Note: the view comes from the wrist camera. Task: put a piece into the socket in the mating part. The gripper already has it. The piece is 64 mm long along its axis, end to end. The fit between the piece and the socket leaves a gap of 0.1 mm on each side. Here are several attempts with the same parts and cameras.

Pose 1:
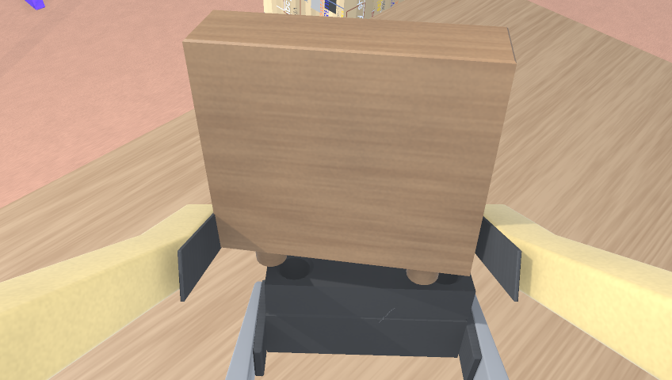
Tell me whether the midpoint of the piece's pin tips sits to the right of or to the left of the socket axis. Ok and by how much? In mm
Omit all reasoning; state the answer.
Left, 6.3 mm

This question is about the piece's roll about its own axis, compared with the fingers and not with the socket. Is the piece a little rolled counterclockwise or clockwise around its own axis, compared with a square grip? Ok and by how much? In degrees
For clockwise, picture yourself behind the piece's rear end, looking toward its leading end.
Clockwise, 9°

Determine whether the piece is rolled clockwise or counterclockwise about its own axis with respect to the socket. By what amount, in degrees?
Clockwise, 9°

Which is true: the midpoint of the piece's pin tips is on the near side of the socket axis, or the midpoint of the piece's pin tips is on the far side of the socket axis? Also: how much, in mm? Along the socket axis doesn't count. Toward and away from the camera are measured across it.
Near side, 1.8 mm
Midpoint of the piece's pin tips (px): (345, 265)
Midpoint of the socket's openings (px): (369, 268)
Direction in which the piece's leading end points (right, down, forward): [0.00, 0.79, 0.61]

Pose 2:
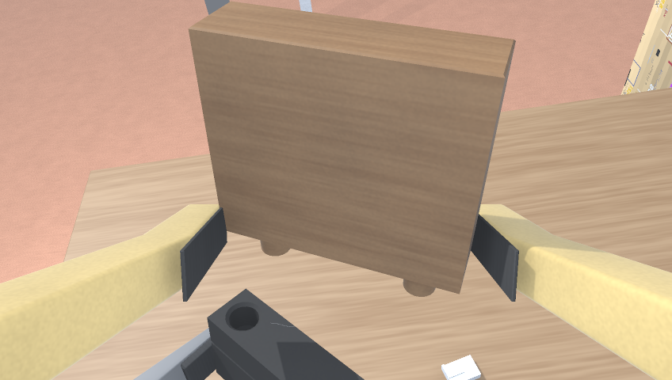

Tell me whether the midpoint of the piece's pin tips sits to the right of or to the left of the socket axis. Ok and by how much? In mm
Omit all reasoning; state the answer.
Right, 12.3 mm

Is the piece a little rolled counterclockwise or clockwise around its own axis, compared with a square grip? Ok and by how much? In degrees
Clockwise, 21°

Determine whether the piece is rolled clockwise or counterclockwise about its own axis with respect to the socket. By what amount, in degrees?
Counterclockwise, 20°

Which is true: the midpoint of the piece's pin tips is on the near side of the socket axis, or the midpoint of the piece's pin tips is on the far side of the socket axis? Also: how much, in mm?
Far side, 15.5 mm
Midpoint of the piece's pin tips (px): (344, 265)
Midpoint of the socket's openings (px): (295, 357)
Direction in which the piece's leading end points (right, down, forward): [0.00, 0.79, 0.61]

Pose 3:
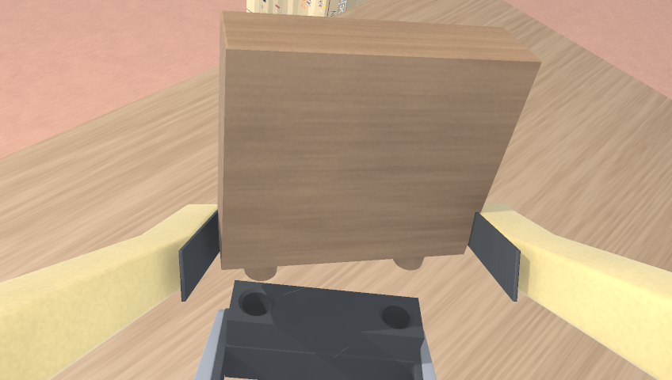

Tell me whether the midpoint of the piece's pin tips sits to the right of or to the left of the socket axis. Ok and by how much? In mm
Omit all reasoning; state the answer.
0.0 mm

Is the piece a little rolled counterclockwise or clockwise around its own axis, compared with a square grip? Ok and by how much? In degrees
Counterclockwise, 13°

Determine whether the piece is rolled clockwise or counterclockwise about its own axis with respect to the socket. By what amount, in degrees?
Counterclockwise, 13°

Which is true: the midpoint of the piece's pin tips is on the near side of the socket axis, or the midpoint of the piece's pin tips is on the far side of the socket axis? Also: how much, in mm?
0.0 mm
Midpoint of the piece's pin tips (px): (336, 265)
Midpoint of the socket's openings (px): (327, 308)
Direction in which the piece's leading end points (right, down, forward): [-0.14, 0.78, 0.61]

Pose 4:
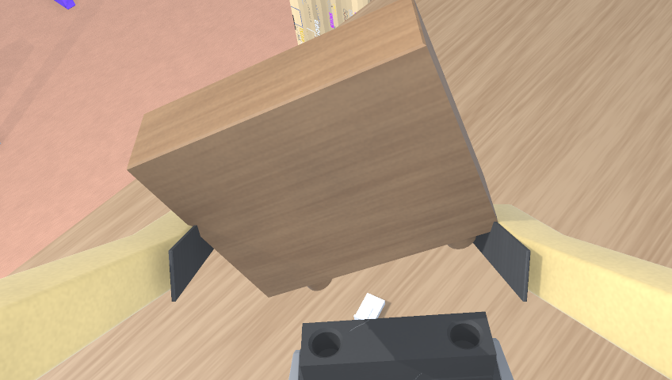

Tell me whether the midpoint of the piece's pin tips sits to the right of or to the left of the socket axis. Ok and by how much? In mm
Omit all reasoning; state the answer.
Left, 0.6 mm

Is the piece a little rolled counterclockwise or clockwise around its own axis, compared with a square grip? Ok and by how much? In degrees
Counterclockwise, 2°

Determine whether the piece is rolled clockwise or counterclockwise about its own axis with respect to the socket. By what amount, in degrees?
0°

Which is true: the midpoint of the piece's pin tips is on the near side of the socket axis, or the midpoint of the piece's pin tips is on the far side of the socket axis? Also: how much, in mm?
Far side, 6.9 mm
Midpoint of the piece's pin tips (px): (388, 258)
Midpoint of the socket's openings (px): (394, 338)
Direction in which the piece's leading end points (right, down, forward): [0.43, 0.60, 0.68]

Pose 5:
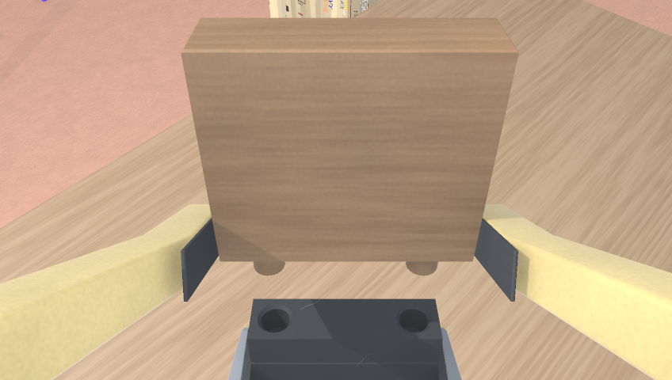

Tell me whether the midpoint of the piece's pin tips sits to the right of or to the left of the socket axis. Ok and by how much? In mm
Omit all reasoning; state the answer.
0.0 mm

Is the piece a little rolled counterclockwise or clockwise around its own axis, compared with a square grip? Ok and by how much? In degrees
0°

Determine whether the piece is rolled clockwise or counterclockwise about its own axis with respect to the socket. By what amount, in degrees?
0°

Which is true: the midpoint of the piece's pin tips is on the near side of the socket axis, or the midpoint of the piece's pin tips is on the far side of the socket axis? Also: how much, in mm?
0.0 mm
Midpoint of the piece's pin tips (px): (345, 265)
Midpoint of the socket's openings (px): (344, 318)
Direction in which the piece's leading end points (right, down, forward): [0.00, 0.79, 0.61]

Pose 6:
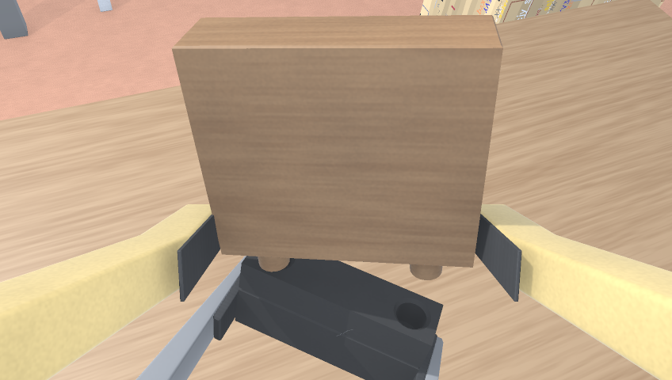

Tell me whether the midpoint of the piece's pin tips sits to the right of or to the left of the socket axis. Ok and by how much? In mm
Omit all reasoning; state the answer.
0.0 mm

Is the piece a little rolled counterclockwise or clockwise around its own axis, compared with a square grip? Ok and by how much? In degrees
Clockwise, 7°

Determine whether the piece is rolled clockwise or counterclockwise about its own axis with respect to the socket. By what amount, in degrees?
Counterclockwise, 13°

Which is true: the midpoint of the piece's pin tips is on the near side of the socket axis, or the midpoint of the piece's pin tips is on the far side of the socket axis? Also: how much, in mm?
0.0 mm
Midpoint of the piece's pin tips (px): (348, 266)
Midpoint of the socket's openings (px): (343, 284)
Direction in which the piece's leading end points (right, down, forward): [0.05, 0.80, 0.59]

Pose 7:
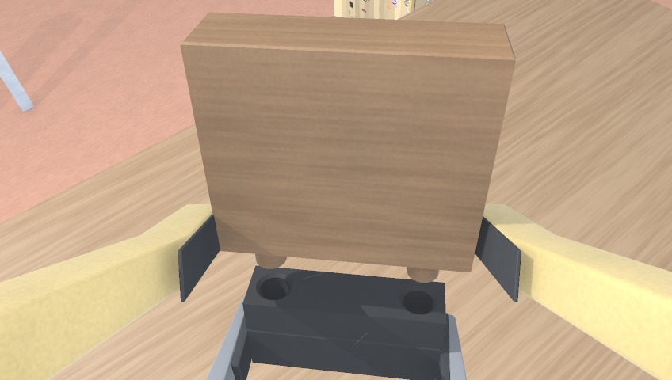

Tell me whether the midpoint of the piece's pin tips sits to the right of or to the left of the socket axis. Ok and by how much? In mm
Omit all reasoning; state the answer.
0.0 mm

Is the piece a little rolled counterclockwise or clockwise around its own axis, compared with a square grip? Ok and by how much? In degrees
Clockwise, 7°

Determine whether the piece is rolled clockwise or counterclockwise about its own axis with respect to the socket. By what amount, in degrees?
0°

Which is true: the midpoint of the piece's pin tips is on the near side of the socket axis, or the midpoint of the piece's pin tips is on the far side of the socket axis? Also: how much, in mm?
0.0 mm
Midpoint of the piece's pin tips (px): (345, 265)
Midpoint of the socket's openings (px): (345, 292)
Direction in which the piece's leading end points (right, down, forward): [0.01, 0.79, 0.61]
